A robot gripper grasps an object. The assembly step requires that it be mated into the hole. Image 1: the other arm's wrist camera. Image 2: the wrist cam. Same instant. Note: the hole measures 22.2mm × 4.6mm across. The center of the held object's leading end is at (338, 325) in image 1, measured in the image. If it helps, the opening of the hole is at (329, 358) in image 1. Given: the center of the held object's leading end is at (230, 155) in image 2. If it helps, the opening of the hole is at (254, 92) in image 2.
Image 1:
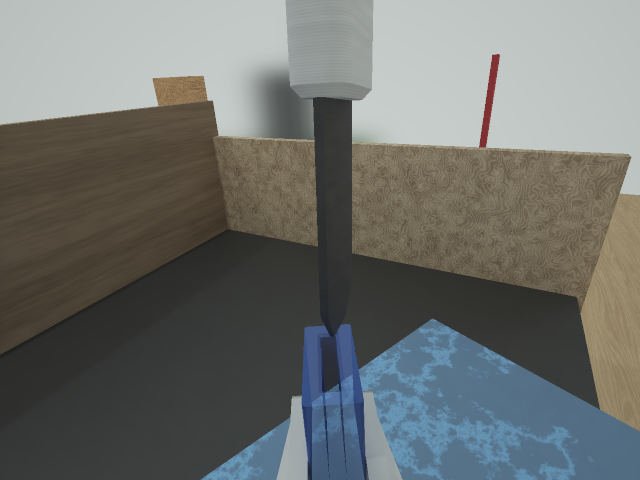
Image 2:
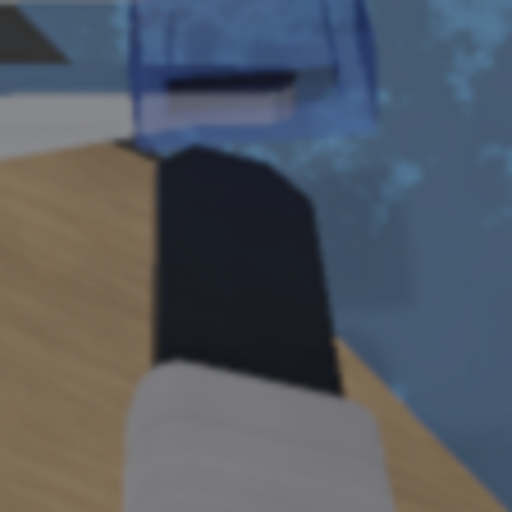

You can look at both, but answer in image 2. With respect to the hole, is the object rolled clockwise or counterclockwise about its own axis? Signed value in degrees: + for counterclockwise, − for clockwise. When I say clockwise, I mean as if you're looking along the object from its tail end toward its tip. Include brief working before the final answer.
Across its tip, its midline runs from (193, 146) to (267, 165)
Matched to the hole, that would run from (191, 158) to (269, 152)
So it's rolled about 21° clockwise
Final answer: -21
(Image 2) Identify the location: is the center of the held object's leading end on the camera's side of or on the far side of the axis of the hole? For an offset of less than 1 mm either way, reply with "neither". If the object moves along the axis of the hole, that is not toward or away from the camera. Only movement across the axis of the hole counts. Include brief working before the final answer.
Image 2: tip at (230, 155), hole at (254, 92)
Image 1: tip at (338, 325), hole at (329, 358)
Let g be the gap along the axis, d the offset away from image 2's camera, and s the offset to the right in image 2
s ≈ -3.5 mm
In image 2 it looks 7.4 mm out along the axis: 0.41 g + 0.91 d + 0.02 s = 7.4
In image 1 it looks 7.5 mm out along the axis: 0.79 g + 0.62 s = 7.5
Solving: g = 12.2 mm, d = 2.7 mm
Final answer: Far side
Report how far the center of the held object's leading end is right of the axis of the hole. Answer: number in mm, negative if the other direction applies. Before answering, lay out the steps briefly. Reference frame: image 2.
Tip at (230, 155), hole at (254, 92)
Gap along the axis ≈ 12.4 mm
Pushed straight in, it lands at (228, 113)
Its miss has a component of 27.4 px left
Scale that way ≈ 7.73 px/mm
Offset = 27.4 / 7.73 = 3.5 mm
Final answer: -3.5
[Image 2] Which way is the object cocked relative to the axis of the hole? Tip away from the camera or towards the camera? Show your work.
Tip at (230, 155)
50 mm back along its center line: (251, 404)
If it were straight, that would be at (244, 389)
The difference has a component of 16.1 px away from the camera
At about 8.64 px/mm, that's 16.1 / 8.64 = 1.9 mm
Its tail end leans asin(1.9 / 50) = 2° that way, so its tip points towards the camera
Final answer: Towards
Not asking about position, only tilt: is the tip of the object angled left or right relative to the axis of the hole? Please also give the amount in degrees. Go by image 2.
1° left
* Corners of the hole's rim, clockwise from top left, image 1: (320, 335), (335, 333), (341, 388), (322, 389)
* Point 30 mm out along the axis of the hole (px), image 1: (322, 254)
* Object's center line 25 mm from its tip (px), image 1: (336, 228)
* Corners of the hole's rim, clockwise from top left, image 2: (166, 81), (339, 69), (340, 102), (169, 115)
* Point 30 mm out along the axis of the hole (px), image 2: (264, 202)
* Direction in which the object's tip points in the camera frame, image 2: [-0.03, -0.51, 0.86]
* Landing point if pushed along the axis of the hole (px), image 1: (340, 367)
